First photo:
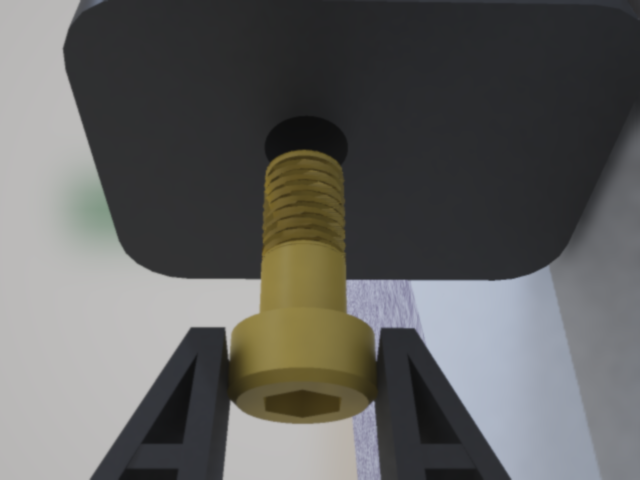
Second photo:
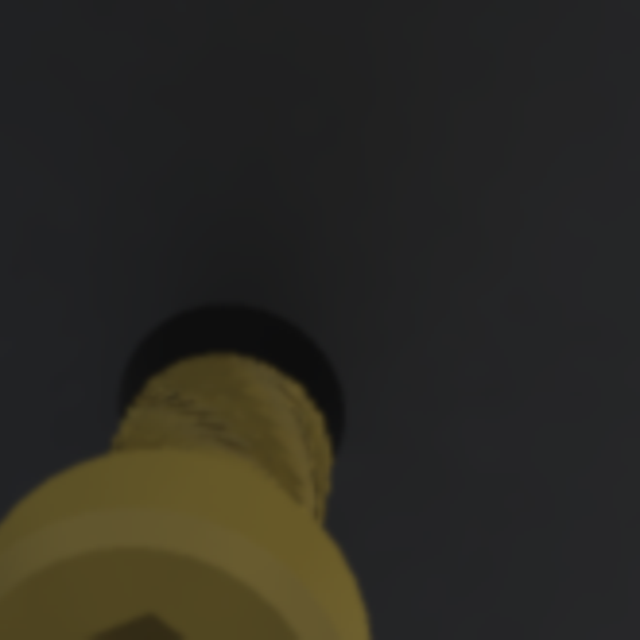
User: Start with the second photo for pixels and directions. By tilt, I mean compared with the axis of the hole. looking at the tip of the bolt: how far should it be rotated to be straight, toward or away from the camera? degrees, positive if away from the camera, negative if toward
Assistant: -9°
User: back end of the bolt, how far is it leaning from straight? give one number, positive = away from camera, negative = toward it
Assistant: -9°
